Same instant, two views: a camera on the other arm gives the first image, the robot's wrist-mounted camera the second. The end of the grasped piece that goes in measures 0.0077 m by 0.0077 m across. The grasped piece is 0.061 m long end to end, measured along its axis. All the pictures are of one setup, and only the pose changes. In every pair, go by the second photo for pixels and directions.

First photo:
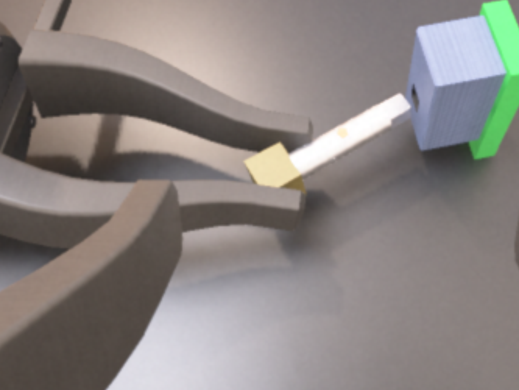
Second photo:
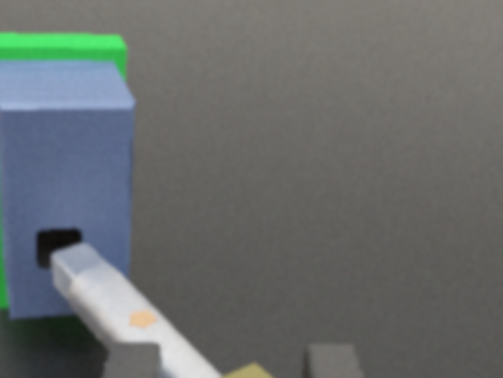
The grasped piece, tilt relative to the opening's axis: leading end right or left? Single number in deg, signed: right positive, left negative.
-19
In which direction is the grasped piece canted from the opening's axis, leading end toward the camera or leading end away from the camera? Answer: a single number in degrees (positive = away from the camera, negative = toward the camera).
-5
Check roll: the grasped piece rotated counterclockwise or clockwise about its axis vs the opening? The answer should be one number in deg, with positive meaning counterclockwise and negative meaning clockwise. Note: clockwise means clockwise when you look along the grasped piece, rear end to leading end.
5
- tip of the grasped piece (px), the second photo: (70, 264)

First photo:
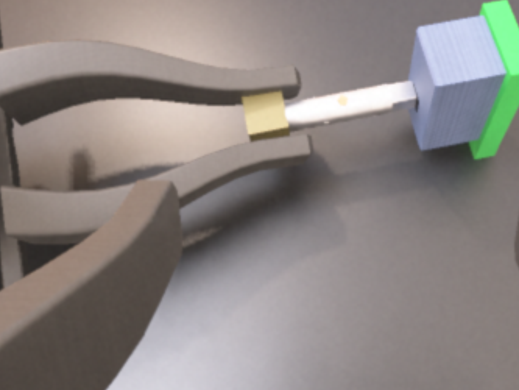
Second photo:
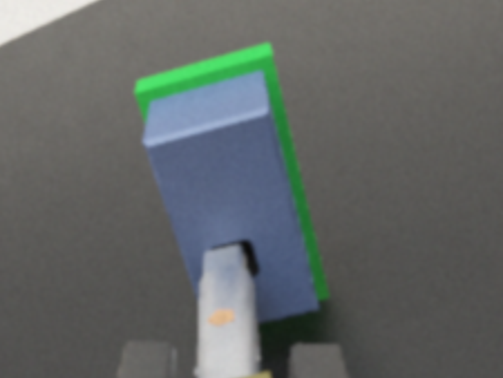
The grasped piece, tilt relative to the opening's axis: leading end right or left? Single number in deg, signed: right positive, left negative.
0
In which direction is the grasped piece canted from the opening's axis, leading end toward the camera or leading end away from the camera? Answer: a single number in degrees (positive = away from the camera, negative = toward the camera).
0
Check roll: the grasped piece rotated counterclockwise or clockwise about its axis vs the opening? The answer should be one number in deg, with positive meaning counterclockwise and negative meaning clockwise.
-2
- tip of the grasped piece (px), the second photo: (226, 264)

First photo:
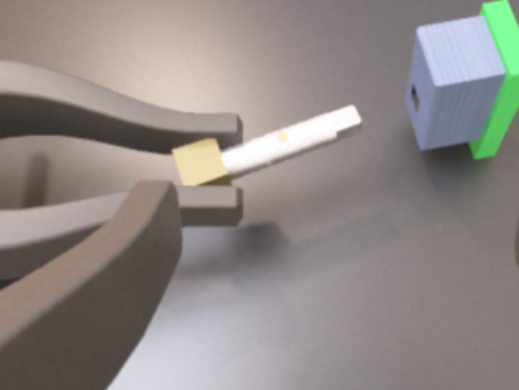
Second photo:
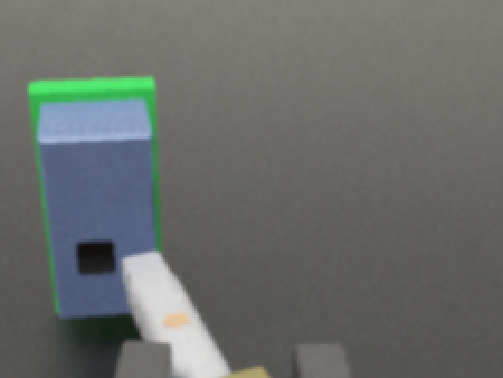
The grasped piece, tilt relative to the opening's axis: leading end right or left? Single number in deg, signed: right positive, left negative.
-10
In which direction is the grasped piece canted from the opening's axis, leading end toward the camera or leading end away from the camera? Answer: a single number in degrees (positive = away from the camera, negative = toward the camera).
0
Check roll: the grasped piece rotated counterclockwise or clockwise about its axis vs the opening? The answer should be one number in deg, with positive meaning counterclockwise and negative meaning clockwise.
4
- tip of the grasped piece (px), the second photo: (142, 271)

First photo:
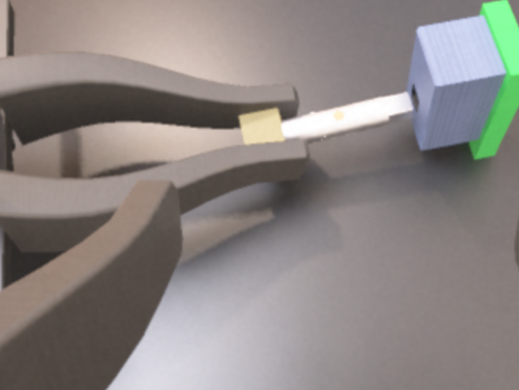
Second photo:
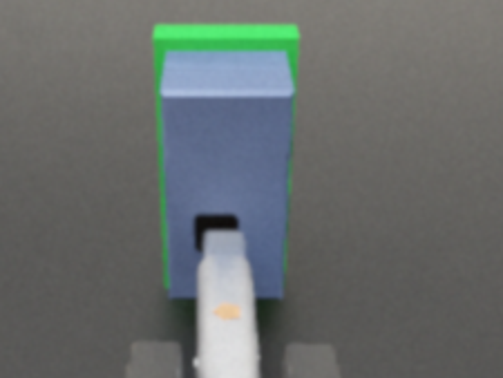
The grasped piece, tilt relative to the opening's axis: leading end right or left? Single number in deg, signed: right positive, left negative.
-1
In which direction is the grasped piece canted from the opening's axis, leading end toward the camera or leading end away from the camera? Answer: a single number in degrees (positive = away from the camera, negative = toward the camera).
-3
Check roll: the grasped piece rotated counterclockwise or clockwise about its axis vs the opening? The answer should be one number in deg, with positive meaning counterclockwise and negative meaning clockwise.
-2
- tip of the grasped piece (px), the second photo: (223, 247)

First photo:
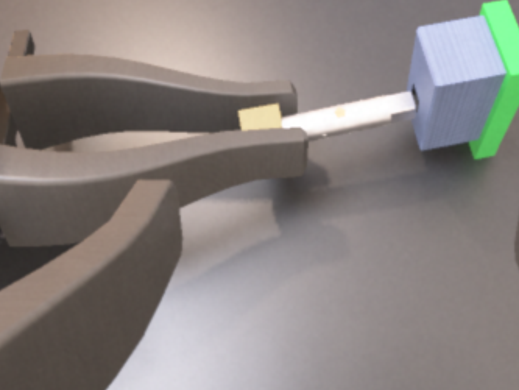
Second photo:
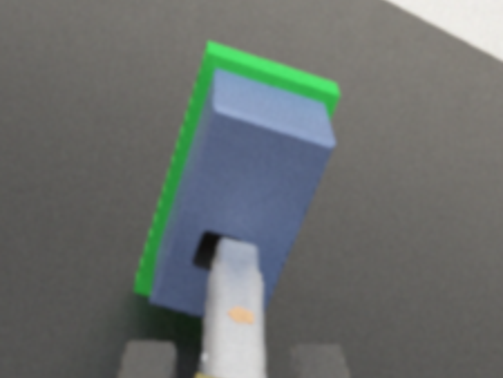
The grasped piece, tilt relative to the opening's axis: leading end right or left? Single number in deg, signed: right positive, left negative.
1
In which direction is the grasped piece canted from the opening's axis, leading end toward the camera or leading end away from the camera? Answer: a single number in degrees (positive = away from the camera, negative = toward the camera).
-2
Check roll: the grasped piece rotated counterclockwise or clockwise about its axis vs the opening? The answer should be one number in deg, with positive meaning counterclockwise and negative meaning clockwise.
3
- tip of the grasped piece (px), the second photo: (234, 257)

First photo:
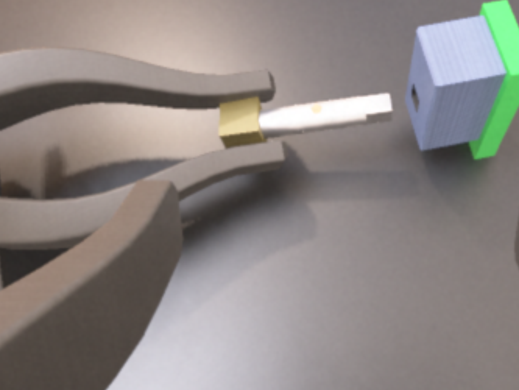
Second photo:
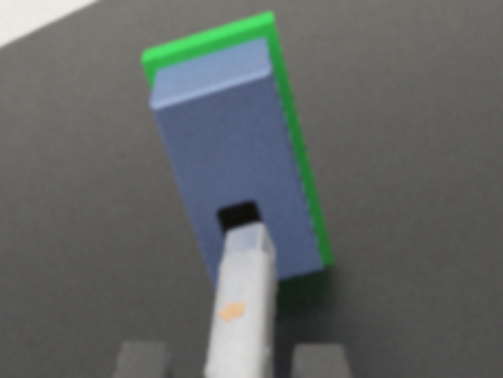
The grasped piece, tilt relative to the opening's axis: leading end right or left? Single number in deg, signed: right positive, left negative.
5
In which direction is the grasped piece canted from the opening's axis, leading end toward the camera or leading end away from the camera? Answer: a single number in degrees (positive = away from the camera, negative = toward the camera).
-7
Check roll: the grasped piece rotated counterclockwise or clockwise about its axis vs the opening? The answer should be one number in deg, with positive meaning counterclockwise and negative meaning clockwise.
5
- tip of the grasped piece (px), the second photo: (251, 242)
